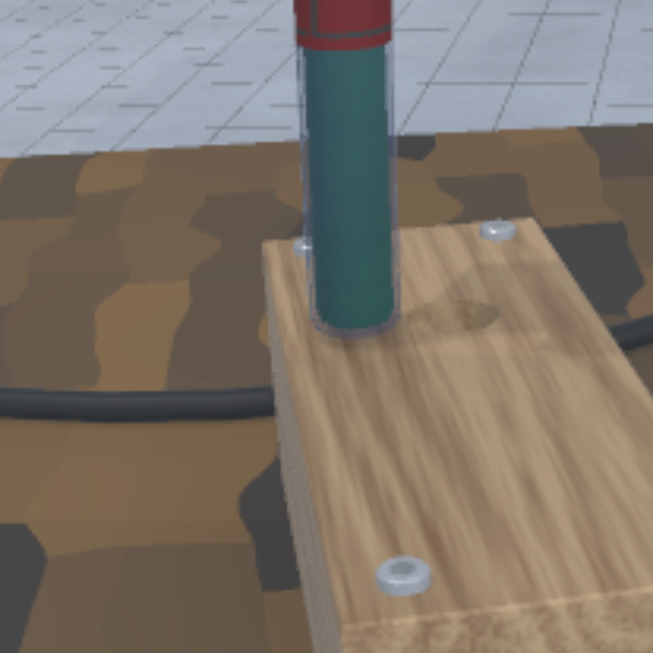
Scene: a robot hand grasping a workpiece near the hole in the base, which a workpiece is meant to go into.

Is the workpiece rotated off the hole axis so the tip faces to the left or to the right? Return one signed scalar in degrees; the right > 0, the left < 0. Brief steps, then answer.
Tip at (356, 322)
30 mm back along its center line: (343, 31)
If it were straight, that would be at (340, 30)
The difference has a component of 3.7 px to the right
At about 10.4 px/mm, that's 3.7 / 10.4 = 0.4 mm
Its top leans asin(0.4 / 30) = 1° that way, so its tip points to the left
=> -1

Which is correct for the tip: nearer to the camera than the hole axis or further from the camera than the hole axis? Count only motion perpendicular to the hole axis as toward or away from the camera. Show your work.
Tip at (356, 322), hole at (451, 316)
Gap along the axis ≈ 1.4 mm
Pushed straight in, it lands at (356, 336)
Its miss has a component of 14.9 px nearer to the camera
Scale that way ≈ 3.55 px/mm
Offset = 14.9 / 3.55 = 4.2 mm
=> Nearer
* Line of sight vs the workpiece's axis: 68°
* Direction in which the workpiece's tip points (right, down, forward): [-0.02, 0.93, 0.36]
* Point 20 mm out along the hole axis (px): (444, 129)
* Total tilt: 1°
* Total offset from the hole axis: 10.7 mm
